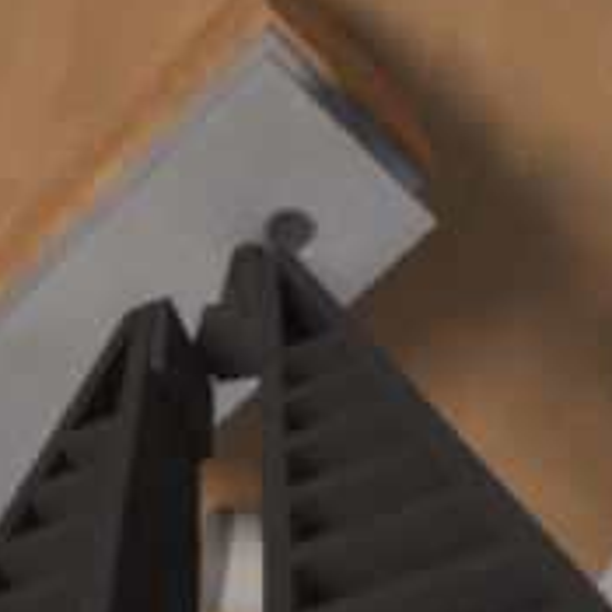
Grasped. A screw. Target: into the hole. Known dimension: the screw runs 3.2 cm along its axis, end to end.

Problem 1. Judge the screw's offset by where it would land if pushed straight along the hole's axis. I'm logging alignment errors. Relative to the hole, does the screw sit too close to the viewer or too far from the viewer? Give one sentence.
It sits too far from the viewer.
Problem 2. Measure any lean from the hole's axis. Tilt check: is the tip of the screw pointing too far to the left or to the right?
right
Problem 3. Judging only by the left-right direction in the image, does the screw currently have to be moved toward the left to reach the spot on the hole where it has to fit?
No
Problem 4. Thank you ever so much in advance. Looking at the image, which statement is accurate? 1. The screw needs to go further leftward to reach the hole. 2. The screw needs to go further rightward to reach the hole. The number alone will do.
2
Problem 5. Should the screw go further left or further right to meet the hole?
right
